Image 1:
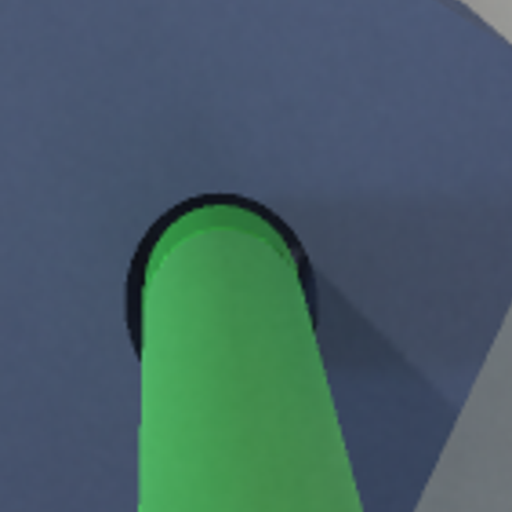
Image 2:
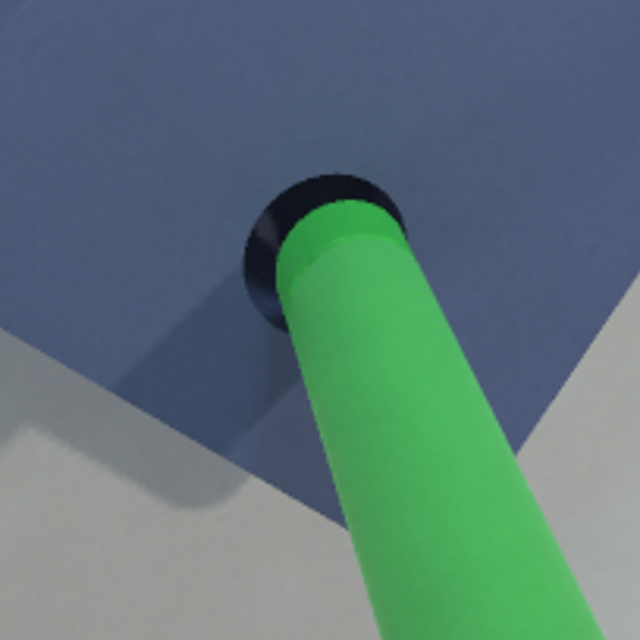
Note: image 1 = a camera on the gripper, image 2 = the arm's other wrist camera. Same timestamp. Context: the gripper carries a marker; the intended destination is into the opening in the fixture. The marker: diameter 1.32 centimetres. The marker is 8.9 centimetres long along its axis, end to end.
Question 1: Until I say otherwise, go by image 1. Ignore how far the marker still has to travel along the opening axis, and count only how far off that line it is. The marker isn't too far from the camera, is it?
No, it isn't.
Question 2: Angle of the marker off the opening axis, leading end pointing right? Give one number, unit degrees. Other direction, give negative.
-0.4
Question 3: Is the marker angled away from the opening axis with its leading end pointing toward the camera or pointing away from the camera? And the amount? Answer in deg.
away, 0.2 degrees
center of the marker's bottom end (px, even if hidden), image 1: [221, 289]
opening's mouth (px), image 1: [221, 302]
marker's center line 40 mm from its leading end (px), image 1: [245, 484]
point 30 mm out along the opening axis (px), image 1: [234, 440]
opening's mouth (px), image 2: [326, 255]
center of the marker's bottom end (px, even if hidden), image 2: [340, 261]
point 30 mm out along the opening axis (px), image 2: [394, 436]
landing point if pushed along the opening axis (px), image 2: [338, 255]
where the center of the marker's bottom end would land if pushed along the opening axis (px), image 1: [221, 285]
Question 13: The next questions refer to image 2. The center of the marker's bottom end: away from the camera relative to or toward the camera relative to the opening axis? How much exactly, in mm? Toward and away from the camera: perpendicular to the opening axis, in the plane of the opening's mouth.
away, 0.5 mm
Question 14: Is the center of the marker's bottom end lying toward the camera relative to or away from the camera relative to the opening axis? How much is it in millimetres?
away, 0.5 mm
